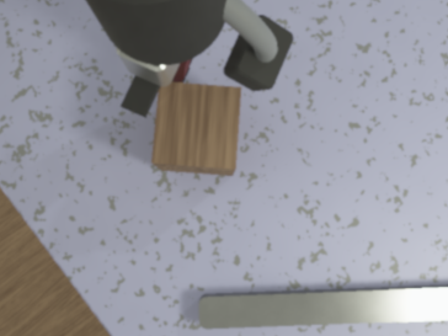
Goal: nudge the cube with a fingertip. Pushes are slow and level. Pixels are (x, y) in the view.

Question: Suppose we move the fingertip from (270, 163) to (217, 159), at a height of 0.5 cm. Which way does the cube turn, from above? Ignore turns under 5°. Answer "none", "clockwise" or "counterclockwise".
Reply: clockwise
